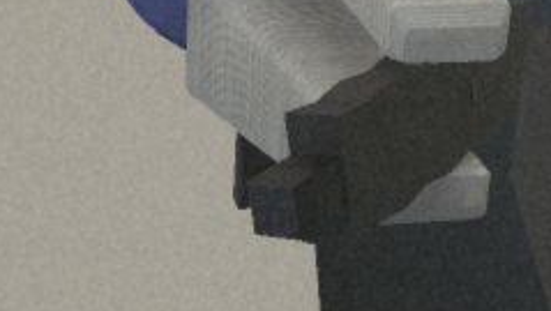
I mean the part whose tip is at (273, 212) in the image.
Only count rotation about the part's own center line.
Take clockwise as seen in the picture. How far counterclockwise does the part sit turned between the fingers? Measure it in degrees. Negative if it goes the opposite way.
13

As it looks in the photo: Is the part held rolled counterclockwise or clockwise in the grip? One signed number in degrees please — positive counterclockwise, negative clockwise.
13

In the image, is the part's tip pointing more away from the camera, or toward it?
toward

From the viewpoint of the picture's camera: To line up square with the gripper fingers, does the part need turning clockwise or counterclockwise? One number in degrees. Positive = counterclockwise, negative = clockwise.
-13

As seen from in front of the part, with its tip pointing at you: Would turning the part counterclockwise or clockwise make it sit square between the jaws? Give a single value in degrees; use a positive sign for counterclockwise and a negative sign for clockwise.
-13
